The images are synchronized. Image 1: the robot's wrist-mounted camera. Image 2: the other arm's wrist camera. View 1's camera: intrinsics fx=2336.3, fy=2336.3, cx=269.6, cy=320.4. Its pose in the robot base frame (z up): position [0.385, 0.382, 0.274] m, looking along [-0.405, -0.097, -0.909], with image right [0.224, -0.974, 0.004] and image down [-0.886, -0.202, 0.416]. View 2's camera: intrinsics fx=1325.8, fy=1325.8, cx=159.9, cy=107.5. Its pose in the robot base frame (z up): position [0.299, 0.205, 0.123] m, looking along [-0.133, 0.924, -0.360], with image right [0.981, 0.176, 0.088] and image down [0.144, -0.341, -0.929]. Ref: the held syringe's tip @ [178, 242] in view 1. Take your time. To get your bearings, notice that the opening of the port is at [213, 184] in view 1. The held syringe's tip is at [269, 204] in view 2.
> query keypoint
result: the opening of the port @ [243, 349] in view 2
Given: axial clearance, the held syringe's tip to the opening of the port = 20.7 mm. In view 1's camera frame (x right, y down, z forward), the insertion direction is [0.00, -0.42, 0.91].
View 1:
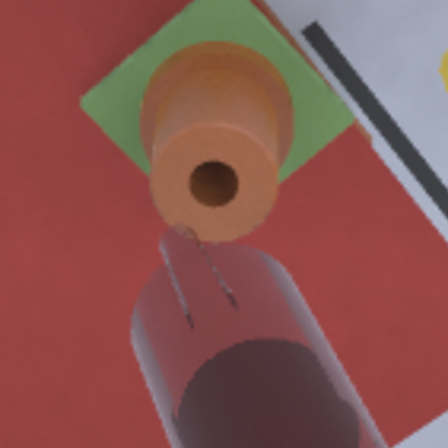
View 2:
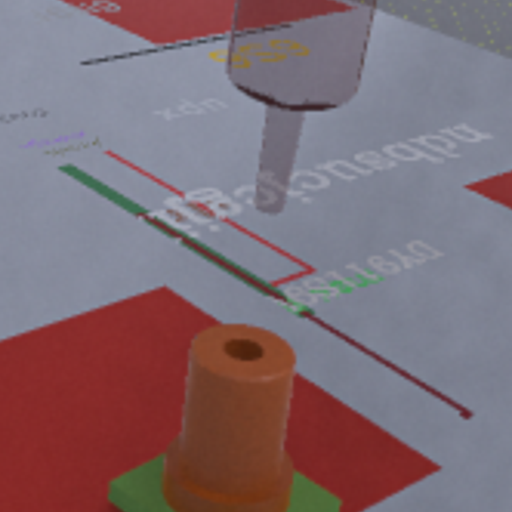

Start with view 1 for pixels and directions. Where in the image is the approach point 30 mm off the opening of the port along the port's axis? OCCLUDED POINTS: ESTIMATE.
[208, 291]
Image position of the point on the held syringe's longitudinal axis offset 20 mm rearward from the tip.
[215, 319]
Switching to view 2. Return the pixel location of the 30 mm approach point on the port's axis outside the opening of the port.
[269, 150]
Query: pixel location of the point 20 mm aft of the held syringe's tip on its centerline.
[291, 79]
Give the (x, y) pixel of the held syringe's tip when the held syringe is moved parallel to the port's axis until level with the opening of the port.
[251, 337]
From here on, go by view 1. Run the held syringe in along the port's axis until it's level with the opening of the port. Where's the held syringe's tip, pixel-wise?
[184, 171]
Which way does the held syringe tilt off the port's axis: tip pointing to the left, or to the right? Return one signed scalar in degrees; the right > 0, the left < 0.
-12
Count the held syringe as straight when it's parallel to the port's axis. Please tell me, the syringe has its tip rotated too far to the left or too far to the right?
Too far to the left.
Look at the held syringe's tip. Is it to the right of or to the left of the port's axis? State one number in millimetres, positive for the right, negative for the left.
-3
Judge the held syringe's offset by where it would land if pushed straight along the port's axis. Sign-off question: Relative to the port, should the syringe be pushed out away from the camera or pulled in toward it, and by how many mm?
Out away from the camera, 1 mm
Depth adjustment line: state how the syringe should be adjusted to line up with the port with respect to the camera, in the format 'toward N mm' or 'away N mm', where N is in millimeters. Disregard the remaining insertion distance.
away 1 mm
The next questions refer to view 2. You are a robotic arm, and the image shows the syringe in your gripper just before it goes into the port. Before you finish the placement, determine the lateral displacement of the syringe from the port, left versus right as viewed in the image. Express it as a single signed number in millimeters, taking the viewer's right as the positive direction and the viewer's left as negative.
+1 mm
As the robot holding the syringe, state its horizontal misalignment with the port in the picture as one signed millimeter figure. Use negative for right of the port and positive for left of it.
-1 mm
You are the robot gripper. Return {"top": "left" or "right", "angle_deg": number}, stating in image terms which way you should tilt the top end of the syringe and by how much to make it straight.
{"top": "left", "angle_deg": 2}
